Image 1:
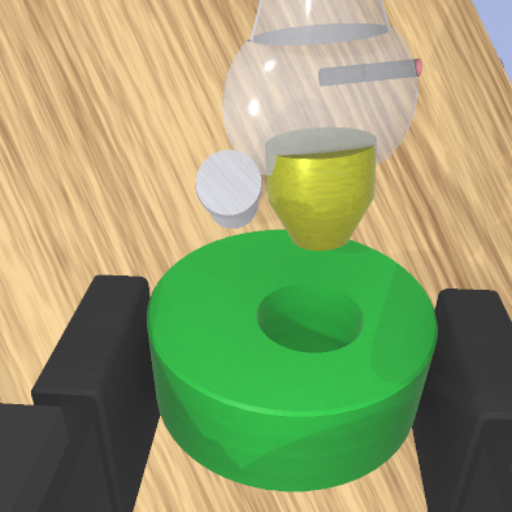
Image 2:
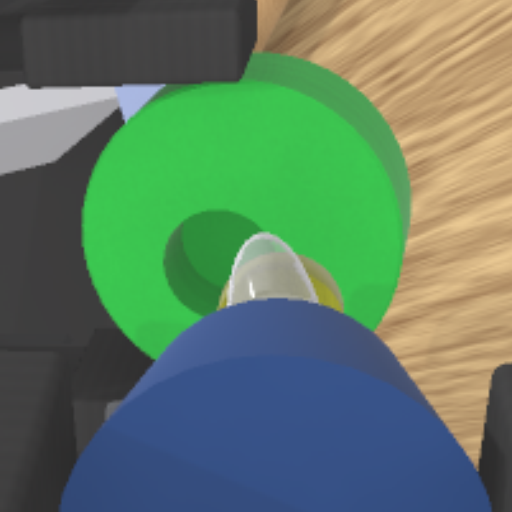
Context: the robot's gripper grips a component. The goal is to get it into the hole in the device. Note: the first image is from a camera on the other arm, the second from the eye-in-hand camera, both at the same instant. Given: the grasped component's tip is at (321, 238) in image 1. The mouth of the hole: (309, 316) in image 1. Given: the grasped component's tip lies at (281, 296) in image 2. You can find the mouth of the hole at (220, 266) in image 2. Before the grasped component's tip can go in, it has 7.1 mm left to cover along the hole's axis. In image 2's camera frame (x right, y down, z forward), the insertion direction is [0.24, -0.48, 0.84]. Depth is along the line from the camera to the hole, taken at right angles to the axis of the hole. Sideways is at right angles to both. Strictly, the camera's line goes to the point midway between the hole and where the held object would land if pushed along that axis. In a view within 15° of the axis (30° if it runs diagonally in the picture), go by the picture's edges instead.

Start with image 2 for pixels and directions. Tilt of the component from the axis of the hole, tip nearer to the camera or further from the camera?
Further
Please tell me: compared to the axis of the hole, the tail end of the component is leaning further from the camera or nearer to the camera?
Nearer
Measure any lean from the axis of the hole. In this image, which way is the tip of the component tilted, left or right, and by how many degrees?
Left, 5 degrees
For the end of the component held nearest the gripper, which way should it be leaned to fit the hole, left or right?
left
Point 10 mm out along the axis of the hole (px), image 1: (315, 257)
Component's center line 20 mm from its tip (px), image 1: (319, 92)
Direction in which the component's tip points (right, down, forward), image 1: [0.08, 0.83, 0.55]
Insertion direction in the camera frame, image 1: [0.00, 0.74, 0.67]
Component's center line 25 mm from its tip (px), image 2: (278, 367)
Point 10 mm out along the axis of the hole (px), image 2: (204, 295)
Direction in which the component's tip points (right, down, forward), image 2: [0.11, -0.40, 0.91]
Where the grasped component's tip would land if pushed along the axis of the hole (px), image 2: (290, 275)
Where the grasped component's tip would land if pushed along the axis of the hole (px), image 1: (316, 278)
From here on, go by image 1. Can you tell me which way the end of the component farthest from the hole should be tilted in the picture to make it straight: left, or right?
Right
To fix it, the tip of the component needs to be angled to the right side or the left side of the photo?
It needs to be angled to the left side.
